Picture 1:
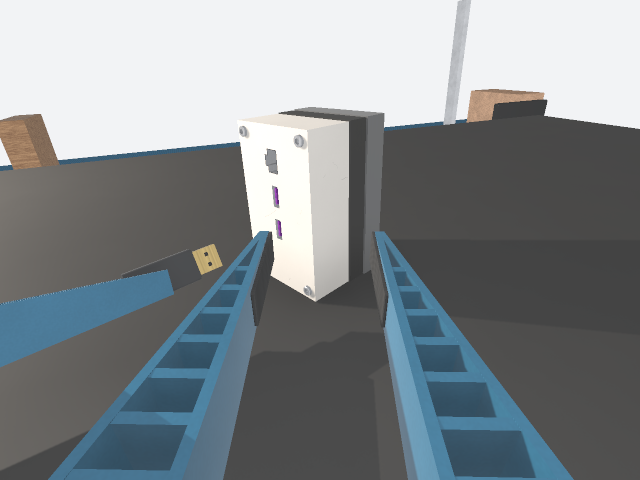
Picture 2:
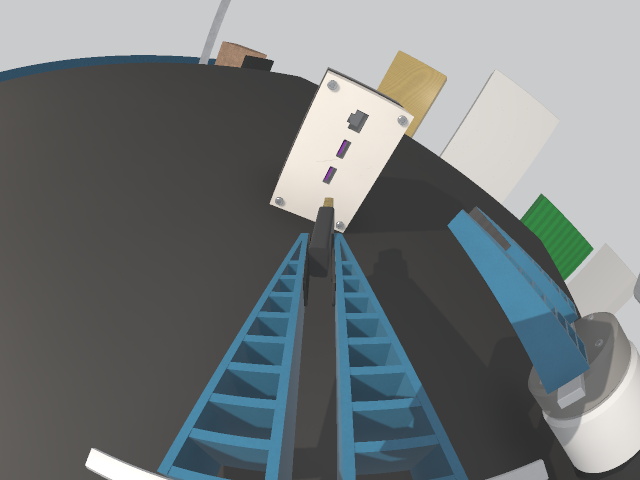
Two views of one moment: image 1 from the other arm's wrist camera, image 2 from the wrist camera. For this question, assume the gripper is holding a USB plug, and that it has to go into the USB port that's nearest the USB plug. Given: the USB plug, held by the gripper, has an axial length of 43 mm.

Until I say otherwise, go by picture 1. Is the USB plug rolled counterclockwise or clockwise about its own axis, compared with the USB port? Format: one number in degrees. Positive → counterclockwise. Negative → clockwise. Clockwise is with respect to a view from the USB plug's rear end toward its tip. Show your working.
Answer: Across its tip, its midline runs from [212, 244] to [221, 265]
Matched to the USB port, that would run from [214, 244] to [219, 264]
So it's rolled about 25° counterclockwise
Answer: 25
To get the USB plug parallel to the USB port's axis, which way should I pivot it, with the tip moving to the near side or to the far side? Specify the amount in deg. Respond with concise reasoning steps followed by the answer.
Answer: If it were straight, the USB plug would be seen about 67° from end-on
It's seen about 72° from end-on
Its rear end leans 72 - 67 = 5° to the far side, so its tip points to the near side
Answer: 5° to the far side
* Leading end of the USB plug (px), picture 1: [217, 254]
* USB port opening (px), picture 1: [278, 229]
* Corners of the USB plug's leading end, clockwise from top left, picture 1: [211, 244], [214, 243], [222, 265], [220, 265]
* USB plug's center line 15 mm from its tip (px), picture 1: [189, 266]
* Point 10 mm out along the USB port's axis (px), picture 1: [265, 235]
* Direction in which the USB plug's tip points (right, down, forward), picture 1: [0.76, -0.35, 0.55]
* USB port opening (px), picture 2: [329, 175]
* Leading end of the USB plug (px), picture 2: [329, 207]
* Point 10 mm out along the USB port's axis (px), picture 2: [329, 182]
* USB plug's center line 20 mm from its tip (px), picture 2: [324, 229]
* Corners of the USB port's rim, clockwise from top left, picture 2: [330, 165], [337, 169], [329, 184], [322, 181]
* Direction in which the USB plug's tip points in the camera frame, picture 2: [0.13, -0.61, 0.78]
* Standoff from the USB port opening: 40.6 mm
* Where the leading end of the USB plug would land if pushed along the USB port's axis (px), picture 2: [330, 175]
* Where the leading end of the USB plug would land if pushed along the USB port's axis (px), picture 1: [278, 229]
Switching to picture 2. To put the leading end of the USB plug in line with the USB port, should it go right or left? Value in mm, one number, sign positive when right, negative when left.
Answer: -0.2
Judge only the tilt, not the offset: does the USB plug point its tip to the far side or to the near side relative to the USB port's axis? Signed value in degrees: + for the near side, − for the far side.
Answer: 0
